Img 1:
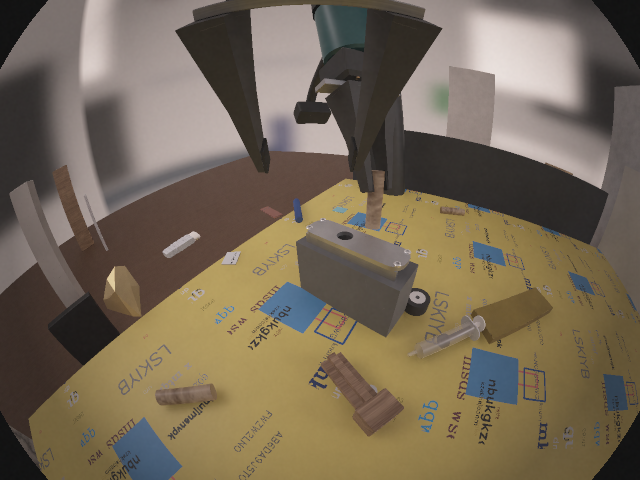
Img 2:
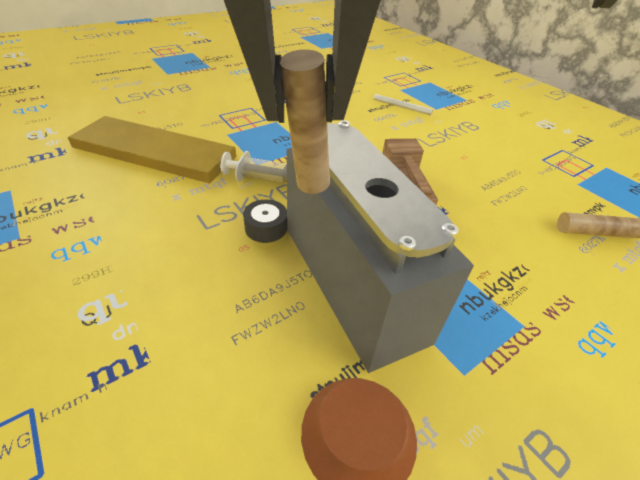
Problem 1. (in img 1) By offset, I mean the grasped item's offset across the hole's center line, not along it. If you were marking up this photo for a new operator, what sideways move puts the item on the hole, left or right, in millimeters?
Left, 27.0 mm
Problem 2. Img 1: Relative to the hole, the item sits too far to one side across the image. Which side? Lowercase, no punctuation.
right
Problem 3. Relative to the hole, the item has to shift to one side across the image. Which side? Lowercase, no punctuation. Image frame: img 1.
left
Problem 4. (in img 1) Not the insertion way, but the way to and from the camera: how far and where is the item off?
18.6 mm too far from the camera
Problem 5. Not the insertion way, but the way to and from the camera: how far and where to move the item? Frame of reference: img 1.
18.6 mm closer to the camera
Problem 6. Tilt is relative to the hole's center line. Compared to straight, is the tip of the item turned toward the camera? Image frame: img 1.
Yes
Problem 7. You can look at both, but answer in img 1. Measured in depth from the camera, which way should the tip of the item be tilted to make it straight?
Away from the camera
